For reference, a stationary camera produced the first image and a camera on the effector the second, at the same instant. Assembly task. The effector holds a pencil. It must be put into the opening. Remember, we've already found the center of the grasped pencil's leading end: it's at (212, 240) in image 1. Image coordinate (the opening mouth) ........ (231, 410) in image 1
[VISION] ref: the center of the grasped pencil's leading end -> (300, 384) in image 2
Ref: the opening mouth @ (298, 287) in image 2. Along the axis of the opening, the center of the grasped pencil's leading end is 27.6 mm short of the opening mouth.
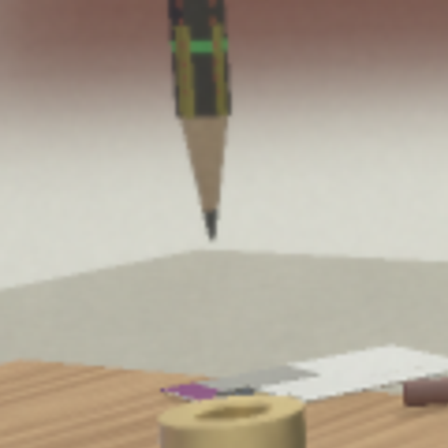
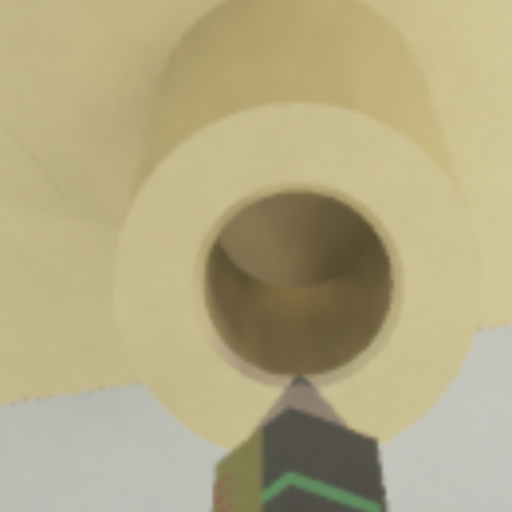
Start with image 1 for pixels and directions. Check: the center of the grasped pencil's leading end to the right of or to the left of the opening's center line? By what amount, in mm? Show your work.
Leading end at (212, 240), opening at (231, 410)
Gap along the axis ≈ 27.6 mm
Pushed straight in, it lands at (223, 411)
Its miss has a component of 8.7 px to the left
Scale that way ≈ 6.61 px/mm
Offset = 8.7 / 6.61 = 1.3 mm
So: 1.3 mm left
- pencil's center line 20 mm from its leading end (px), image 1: (203, 113)
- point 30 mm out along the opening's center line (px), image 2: (302, 421)
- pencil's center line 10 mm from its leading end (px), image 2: (301, 437)
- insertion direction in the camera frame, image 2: [-0.01, -0.32, 0.95]
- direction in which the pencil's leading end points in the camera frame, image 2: [-0.01, -0.31, 0.95]
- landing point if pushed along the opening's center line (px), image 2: (296, 265)
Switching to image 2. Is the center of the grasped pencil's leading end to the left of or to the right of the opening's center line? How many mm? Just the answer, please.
0.1 mm left
